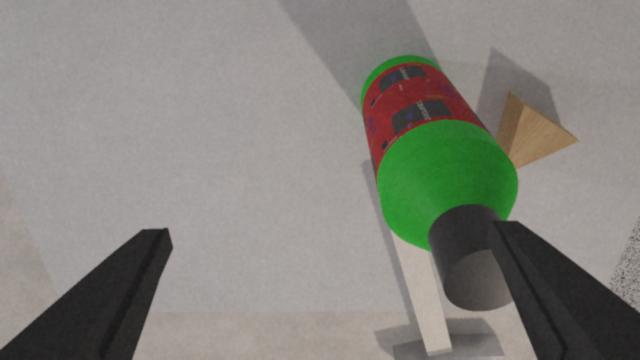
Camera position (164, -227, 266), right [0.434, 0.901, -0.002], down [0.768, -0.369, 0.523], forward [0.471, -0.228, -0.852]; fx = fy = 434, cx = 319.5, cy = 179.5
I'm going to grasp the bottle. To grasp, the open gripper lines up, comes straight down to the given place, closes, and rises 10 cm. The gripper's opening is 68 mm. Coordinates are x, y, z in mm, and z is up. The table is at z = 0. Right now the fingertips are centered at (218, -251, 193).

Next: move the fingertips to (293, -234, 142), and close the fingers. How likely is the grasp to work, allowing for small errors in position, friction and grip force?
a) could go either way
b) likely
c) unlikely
c
